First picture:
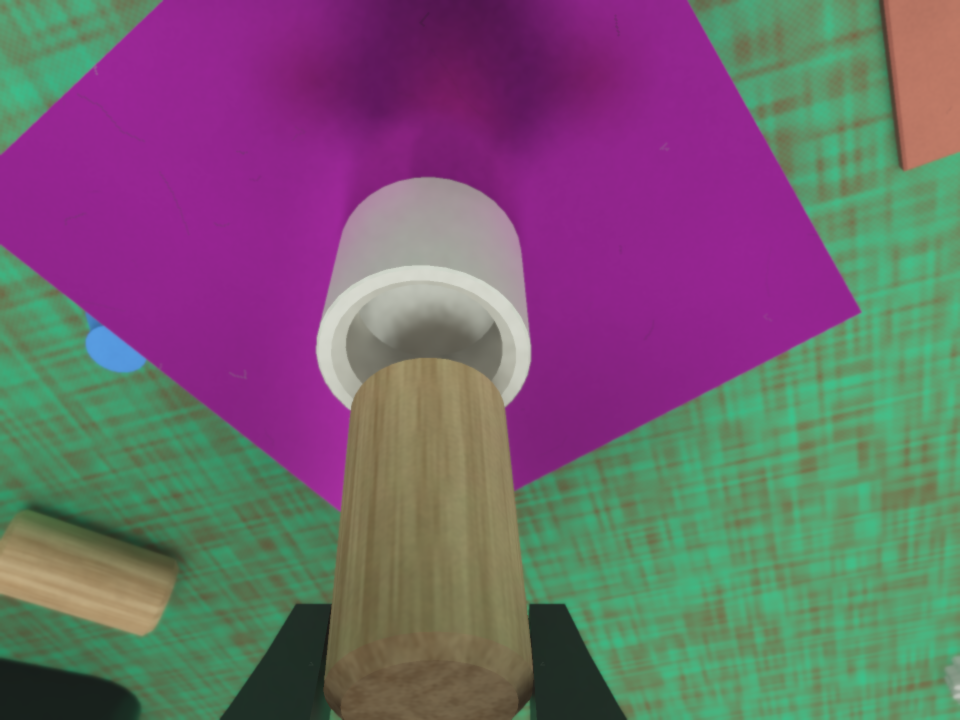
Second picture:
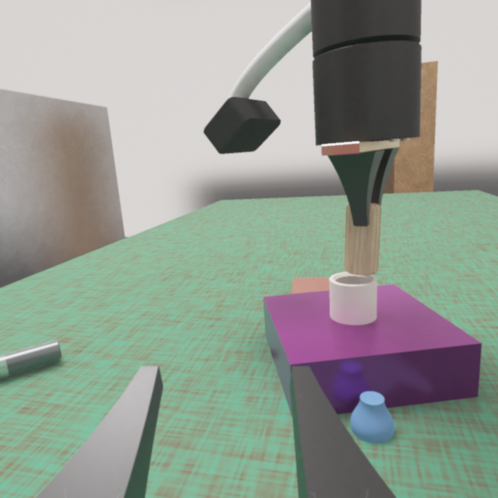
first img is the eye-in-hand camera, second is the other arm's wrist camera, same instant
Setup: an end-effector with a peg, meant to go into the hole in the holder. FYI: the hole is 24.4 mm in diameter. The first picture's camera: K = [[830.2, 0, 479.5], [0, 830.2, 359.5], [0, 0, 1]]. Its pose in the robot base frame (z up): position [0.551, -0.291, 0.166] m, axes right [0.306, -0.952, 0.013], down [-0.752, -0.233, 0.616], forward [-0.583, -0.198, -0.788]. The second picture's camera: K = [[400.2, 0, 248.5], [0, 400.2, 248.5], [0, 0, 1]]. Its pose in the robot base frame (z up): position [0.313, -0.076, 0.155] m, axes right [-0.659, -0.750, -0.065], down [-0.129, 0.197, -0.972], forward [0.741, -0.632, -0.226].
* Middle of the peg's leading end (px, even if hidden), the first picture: [428, 408]
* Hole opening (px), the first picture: [424, 358]
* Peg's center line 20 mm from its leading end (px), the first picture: [428, 510]
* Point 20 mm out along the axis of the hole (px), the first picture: [417, 449]
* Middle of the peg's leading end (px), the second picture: [360, 271]
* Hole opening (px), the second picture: [352, 278]
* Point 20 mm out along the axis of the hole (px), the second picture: [352, 251]
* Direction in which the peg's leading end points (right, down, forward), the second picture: [0.02, 0.98, 0.21]
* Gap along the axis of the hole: 5 mm
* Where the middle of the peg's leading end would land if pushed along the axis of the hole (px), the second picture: [360, 278]
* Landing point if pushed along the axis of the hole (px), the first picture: [429, 386]

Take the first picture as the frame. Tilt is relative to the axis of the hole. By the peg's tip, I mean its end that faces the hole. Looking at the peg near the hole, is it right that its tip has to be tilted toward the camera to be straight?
No

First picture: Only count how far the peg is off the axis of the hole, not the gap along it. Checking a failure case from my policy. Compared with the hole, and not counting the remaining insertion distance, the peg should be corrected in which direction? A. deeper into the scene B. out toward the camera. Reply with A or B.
B

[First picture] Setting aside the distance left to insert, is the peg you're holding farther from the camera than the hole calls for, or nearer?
Farther

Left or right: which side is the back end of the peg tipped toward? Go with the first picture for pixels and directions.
Right

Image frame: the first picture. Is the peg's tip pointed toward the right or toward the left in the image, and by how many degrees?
Toward the left, 2.5°

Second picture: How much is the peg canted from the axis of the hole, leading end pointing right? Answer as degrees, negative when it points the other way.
-2.5

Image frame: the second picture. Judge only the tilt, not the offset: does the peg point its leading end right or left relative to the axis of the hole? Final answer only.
Left
